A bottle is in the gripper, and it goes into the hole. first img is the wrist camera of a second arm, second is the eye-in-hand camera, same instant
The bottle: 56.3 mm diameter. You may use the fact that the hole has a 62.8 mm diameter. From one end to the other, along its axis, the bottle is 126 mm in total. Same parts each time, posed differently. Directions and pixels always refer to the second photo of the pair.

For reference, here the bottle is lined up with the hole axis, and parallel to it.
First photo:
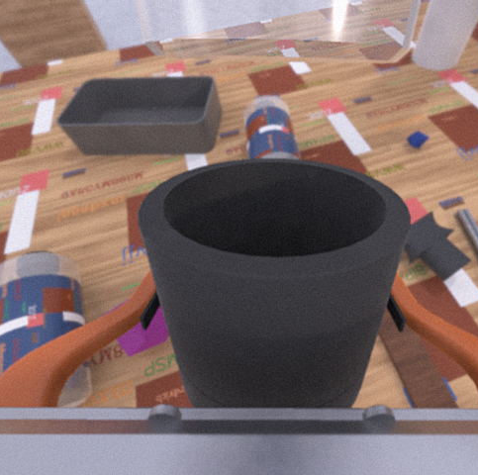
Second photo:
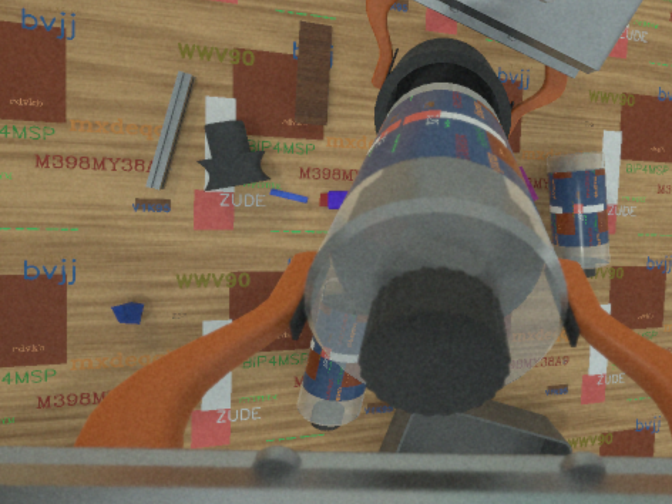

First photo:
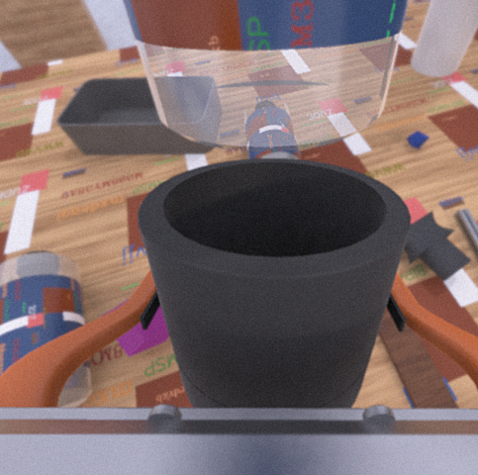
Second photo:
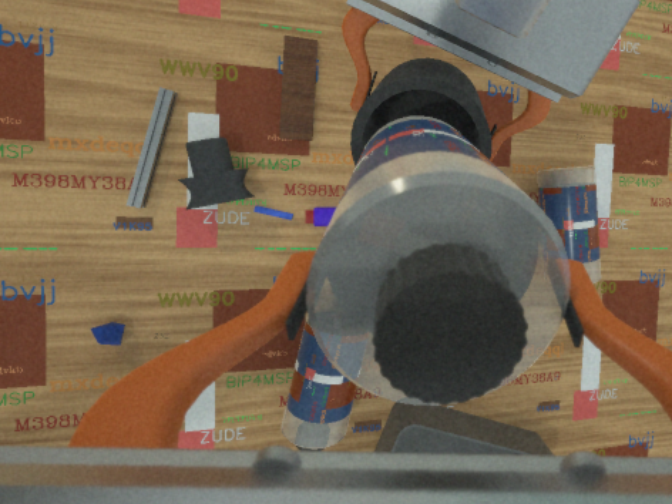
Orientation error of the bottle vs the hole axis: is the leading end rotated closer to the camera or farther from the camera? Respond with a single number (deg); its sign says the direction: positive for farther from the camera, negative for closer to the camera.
11
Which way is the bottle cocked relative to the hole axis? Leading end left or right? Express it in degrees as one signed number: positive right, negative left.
-5
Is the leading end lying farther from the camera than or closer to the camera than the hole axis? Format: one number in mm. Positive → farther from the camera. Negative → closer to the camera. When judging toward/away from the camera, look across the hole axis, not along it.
4.3
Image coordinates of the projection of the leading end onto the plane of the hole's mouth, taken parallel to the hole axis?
(421, 157)
